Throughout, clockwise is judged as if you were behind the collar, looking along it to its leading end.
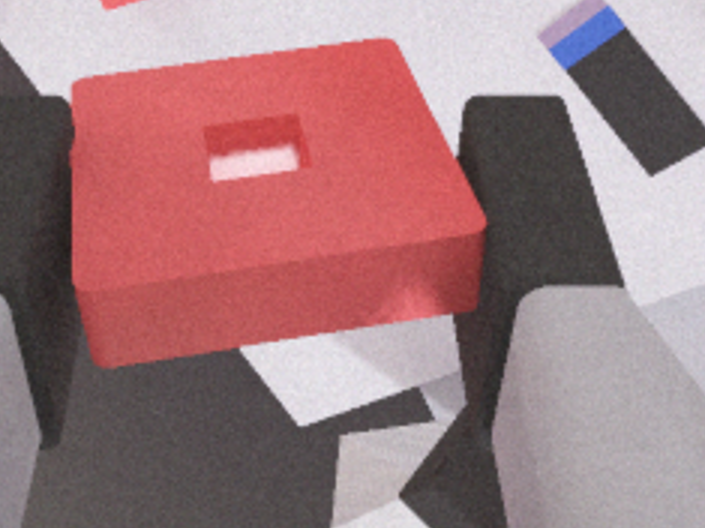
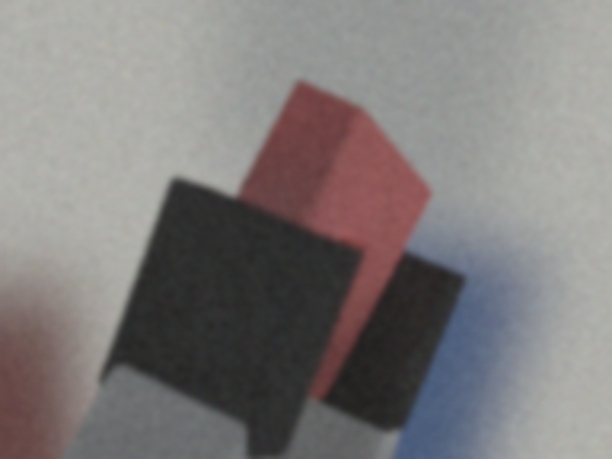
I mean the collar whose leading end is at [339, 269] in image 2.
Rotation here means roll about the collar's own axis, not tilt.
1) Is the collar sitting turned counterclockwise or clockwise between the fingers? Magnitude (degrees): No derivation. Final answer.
counterclockwise, 9°
